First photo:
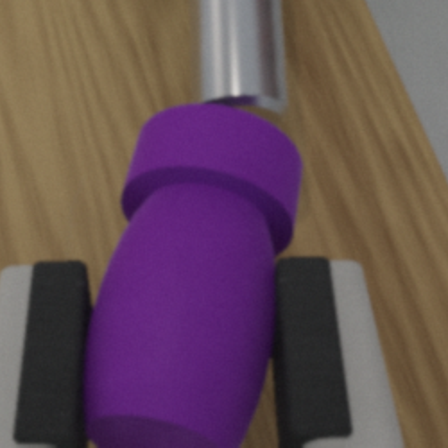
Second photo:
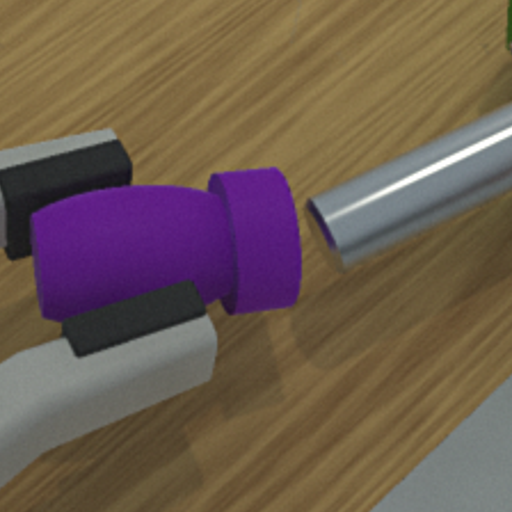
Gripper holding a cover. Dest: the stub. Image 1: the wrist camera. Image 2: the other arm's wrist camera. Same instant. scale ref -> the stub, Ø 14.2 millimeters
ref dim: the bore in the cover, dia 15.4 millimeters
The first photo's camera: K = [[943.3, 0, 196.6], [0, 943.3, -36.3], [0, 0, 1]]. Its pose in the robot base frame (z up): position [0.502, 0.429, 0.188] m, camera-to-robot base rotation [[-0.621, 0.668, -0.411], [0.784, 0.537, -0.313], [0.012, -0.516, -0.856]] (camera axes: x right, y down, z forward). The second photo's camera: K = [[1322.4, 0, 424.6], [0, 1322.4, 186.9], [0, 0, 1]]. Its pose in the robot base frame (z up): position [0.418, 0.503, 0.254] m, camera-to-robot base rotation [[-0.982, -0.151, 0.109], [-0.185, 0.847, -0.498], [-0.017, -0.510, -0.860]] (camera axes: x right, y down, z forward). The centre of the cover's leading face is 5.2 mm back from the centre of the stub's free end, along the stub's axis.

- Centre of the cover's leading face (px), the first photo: (219, 155)
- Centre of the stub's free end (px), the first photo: (240, 121)
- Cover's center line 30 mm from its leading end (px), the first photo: (174, 362)
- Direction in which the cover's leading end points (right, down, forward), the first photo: [0.19, -0.67, 0.71]
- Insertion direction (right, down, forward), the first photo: [-0.02, -0.86, 0.52]
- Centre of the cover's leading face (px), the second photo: (282, 236)
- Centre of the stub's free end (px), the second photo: (319, 239)
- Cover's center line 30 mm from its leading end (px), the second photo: (99, 258)
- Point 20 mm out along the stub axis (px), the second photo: (209, 291)
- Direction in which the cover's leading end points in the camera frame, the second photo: [0.93, -0.10, 0.34]
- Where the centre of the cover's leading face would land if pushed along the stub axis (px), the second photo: (310, 223)
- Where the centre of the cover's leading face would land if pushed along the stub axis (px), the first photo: (218, 120)
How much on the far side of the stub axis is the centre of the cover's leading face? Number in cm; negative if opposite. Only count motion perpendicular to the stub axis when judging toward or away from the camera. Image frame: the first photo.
-0.05
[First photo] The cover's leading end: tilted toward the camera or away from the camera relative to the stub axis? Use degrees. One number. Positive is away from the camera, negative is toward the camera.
16
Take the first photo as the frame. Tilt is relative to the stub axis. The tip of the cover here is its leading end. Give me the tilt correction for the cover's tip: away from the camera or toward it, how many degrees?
Toward the camera, 16°
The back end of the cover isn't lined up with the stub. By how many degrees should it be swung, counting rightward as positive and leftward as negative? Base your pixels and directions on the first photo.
+12°
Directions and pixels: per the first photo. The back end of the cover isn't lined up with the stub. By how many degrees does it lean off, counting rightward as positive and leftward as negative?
-12°
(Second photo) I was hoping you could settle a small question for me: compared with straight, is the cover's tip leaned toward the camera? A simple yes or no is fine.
No
